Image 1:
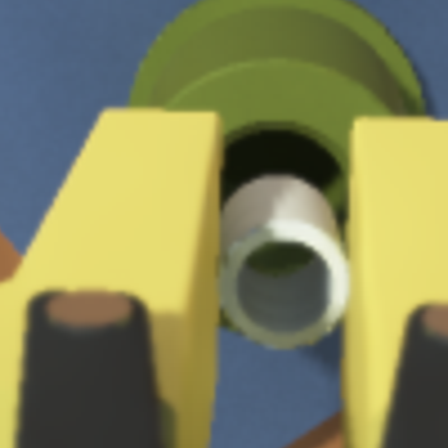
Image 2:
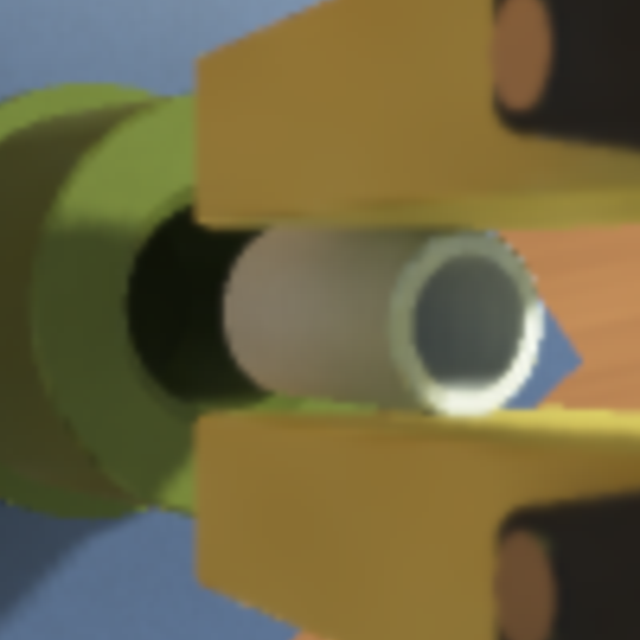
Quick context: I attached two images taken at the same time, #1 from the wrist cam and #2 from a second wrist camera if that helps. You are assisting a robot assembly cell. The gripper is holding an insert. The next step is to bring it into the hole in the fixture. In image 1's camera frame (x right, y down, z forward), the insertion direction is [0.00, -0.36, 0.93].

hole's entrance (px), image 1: (275, 204)
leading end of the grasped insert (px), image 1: (277, 234)
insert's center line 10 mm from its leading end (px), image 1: (281, 264)
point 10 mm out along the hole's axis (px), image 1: (275, 243)
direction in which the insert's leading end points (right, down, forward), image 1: [-0.04, -0.26, 0.96]
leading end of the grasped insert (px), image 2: (297, 309)
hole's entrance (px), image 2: (232, 304)
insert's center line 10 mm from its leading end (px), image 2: (398, 318)
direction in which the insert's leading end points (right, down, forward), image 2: [-0.52, -0.03, 0.85]
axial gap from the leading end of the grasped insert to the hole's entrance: 8.3 mm
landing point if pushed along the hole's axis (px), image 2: (235, 307)
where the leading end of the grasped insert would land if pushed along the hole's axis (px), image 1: (277, 202)

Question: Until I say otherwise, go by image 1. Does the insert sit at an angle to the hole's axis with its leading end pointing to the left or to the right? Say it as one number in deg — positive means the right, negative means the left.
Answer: -2.1

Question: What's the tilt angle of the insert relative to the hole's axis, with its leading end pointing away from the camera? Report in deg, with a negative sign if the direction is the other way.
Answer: 6.2

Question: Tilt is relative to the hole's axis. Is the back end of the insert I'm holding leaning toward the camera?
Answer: Yes.

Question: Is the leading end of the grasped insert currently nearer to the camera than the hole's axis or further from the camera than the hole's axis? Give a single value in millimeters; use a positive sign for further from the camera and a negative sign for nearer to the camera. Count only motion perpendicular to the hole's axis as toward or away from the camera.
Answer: -0.2

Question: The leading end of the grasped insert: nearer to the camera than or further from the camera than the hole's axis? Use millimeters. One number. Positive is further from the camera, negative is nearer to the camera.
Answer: -0.2

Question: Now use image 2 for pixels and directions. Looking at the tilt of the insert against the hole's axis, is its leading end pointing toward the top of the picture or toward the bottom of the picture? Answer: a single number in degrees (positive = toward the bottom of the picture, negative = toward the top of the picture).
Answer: -1.7
